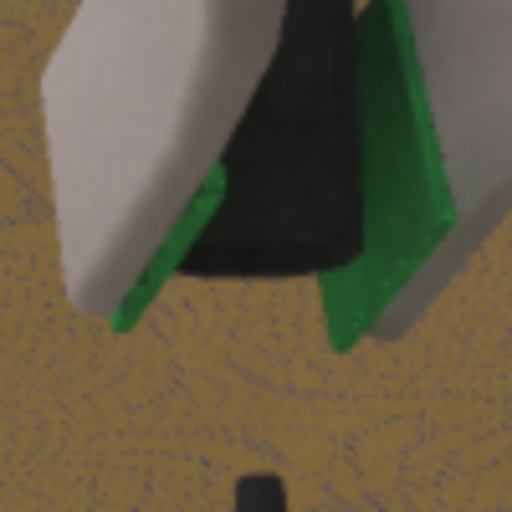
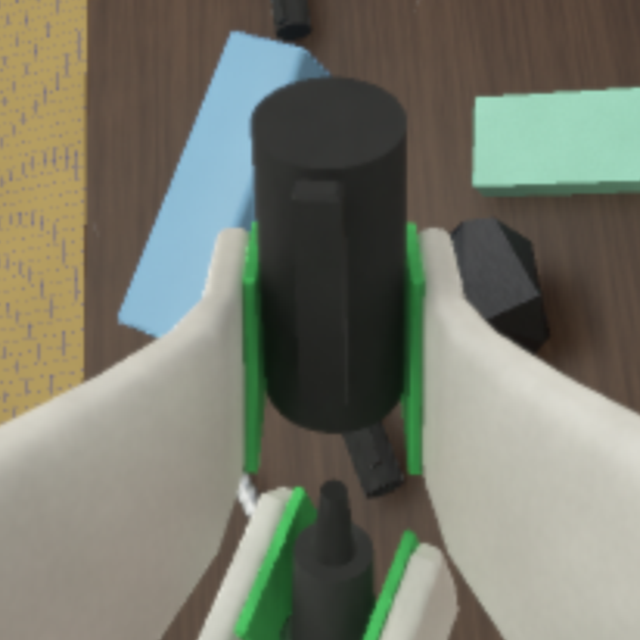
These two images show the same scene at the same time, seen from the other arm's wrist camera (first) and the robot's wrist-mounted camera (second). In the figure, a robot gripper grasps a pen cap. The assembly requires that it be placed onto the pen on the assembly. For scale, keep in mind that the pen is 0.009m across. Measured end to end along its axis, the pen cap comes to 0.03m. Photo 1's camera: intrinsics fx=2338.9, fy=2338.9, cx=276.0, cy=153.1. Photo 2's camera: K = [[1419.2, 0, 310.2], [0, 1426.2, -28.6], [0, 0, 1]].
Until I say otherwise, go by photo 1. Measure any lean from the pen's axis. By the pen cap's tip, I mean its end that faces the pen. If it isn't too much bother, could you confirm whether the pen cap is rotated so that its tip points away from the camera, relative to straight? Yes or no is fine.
Yes

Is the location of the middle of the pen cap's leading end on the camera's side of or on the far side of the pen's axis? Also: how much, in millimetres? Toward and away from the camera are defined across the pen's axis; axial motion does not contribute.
0.0 mm
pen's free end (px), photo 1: [259, 479]
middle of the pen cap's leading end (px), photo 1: [253, 257]
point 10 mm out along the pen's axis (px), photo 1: [253, 313]
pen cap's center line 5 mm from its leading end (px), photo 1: [251, 176]
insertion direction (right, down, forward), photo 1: [0.04, 0.94, -0.35]
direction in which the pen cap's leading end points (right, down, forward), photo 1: [0.02, 0.96, -0.27]
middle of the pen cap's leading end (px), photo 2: [335, 381]
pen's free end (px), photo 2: [333, 489]
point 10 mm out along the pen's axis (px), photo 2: [334, 410]
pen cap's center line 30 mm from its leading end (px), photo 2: [328, 121]
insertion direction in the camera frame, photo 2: [0.00, 0.91, 0.42]
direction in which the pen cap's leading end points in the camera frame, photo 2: [0.03, 0.87, 0.49]
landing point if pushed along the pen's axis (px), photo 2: [334, 490]
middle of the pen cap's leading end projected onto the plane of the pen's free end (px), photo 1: [261, 479]
